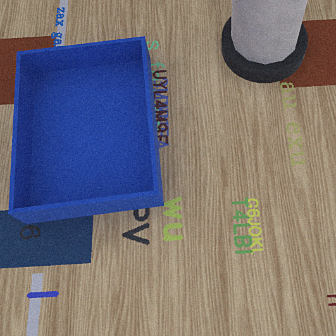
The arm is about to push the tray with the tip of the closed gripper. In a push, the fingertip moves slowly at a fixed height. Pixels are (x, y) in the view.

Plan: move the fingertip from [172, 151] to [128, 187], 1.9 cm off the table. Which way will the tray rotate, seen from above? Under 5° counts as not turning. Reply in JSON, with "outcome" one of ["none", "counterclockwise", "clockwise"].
{"outcome": "clockwise"}
